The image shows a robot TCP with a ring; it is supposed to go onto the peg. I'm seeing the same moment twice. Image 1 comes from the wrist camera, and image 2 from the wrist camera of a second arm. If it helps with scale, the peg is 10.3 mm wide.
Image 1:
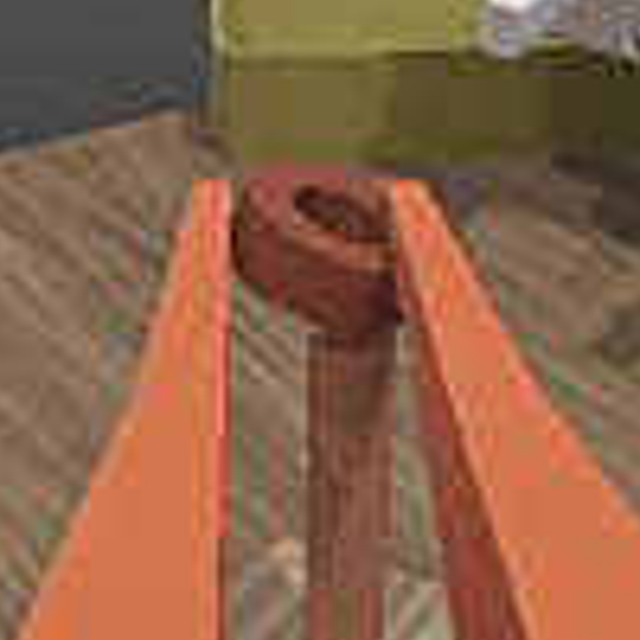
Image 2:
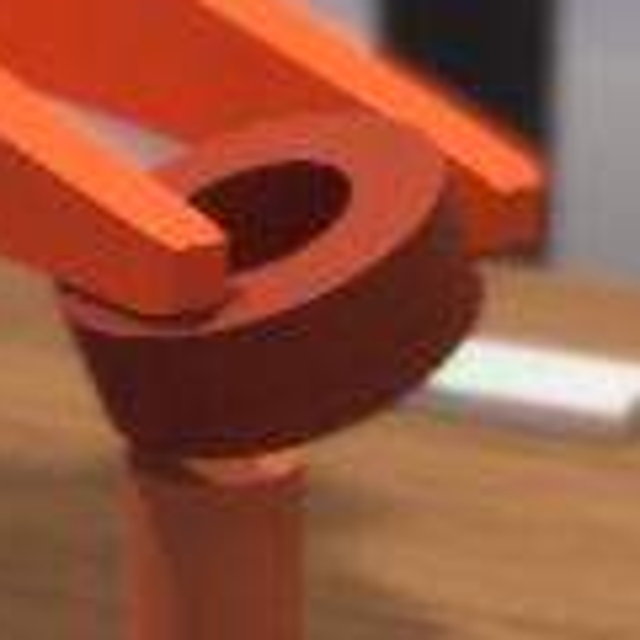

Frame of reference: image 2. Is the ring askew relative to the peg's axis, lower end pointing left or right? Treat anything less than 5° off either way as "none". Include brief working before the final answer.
Lower end at [293, 342]
10 mm back along its center line: [237, 193]
If it were straight, that would be at [294, 171]
The difference has a component of 56.9 px left
At about 18.16 px/mm, that's 56.9 / 18.16 = 3.1 mm
Its top leans asin(3.1 / 10) = 18° that way, so its lower end points right
Answer: Right

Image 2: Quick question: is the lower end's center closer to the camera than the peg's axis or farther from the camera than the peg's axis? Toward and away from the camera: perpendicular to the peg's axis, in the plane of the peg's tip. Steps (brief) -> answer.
Image 2: lower end at [293, 342], peg at [215, 451]
Image 1: lower end at [314, 277], peg at [353, 328]
Let g be the gap along the axis, d the offset away from image 2's camera, and s the offset to the right in image 2
s ≈ 4.4 mm
In image 2 it looks 6.2 mm out along the axis: 0.93 g + 0.36 d - 0.01 s = 6.2
In image 1 it looks 5.7 mm out along the axis: 0.86 g - 0.45 d + 0.24 s = 5.7
Solving: g = 6.2 mm, d = 1.4 mm
Answer: Farther

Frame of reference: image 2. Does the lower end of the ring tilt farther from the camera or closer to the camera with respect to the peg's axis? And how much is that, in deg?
12° farther

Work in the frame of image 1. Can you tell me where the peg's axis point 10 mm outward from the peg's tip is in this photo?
[355, 251]

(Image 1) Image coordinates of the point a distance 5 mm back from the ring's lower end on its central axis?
[331, 240]

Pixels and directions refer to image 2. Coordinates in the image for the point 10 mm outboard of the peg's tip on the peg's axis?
[214, 283]

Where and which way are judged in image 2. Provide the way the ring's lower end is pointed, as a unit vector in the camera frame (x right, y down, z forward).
[0.27, 0.82, 0.50]

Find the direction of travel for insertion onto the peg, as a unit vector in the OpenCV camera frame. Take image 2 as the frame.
[-0.03, 0.95, 0.31]

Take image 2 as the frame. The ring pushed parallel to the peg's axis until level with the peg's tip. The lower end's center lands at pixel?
[293, 443]

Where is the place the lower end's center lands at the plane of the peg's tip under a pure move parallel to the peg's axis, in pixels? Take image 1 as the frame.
[313, 323]
